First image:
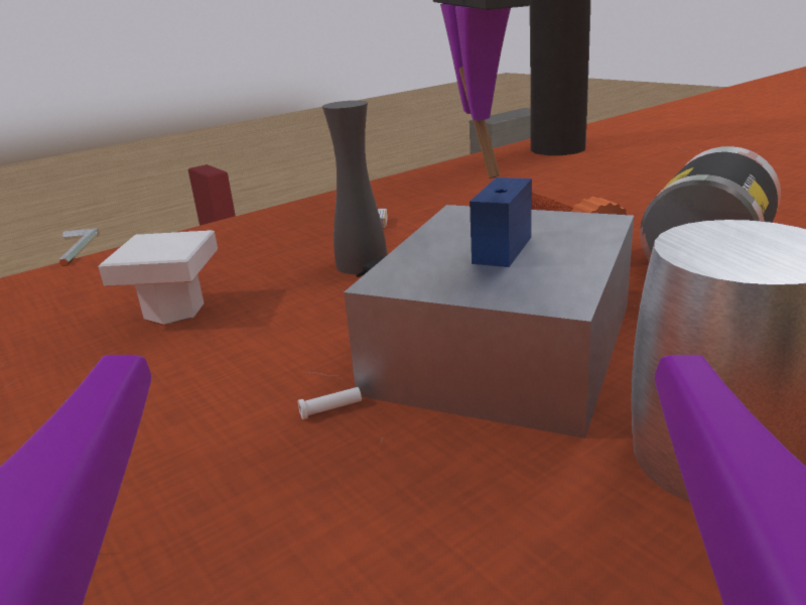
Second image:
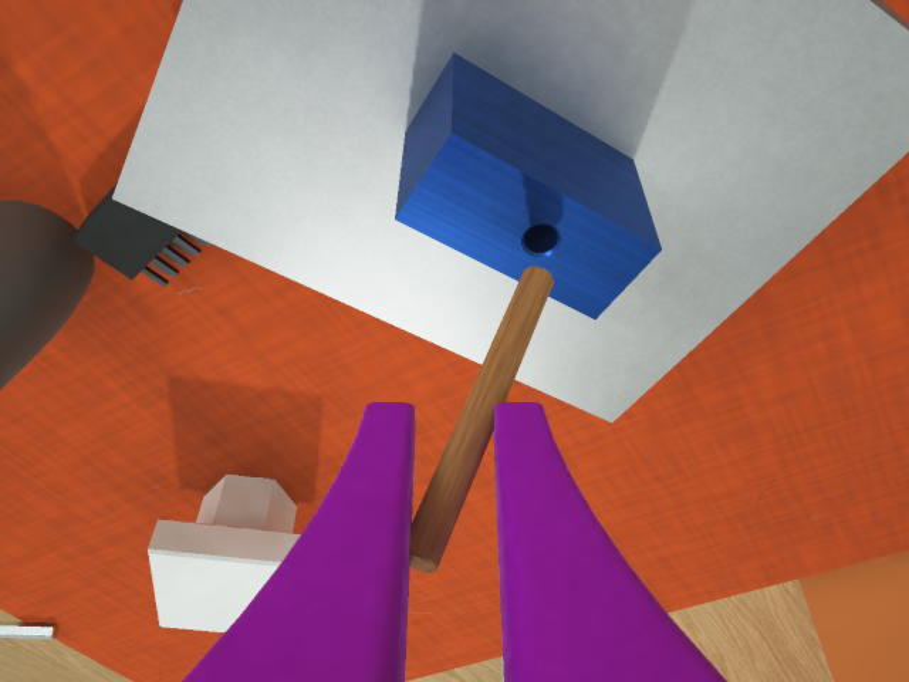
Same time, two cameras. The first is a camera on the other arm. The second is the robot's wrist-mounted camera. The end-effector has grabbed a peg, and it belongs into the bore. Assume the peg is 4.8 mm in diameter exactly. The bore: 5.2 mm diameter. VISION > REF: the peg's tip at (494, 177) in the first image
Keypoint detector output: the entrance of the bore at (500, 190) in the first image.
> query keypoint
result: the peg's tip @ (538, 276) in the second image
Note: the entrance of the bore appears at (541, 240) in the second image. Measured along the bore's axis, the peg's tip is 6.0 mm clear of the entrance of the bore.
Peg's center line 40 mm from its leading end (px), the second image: (440, 507)
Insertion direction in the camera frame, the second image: [0.01, -0.67, 0.74]
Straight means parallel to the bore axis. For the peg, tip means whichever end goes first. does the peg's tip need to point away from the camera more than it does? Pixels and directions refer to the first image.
yes
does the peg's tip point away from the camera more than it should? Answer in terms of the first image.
no
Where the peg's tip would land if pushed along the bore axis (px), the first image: (494, 191)
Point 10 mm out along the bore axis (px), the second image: (546, 280)
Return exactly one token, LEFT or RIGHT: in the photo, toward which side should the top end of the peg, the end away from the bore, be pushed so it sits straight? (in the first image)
RIGHT
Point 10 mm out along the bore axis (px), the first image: (500, 167)
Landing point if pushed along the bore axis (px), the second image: (536, 253)
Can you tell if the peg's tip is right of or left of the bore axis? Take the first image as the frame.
Left
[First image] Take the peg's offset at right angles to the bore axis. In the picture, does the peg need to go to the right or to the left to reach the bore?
It needs to go to the right.
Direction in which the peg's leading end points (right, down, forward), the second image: [0.36, -0.74, 0.57]
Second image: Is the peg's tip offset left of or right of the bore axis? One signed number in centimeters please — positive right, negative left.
-0.1
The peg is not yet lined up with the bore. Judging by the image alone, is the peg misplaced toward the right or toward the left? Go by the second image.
Toward the left
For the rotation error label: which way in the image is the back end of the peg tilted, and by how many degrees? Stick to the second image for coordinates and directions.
Left, 22°
